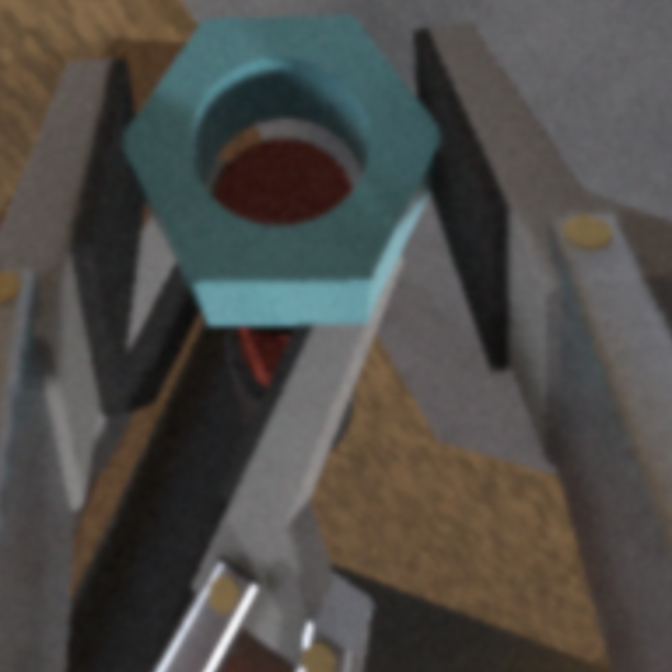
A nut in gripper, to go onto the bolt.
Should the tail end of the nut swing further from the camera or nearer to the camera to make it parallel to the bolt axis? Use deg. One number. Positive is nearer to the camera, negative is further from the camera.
-1
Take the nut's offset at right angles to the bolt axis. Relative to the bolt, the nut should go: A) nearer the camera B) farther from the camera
B
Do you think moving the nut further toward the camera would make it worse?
Yes
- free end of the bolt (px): [284, 201]
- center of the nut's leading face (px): [285, 193]
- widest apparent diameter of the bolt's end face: 134 px
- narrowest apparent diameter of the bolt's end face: 130 px
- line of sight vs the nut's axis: 21°
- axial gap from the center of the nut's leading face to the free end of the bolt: 8 mm
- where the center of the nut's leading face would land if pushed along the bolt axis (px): [286, 212]
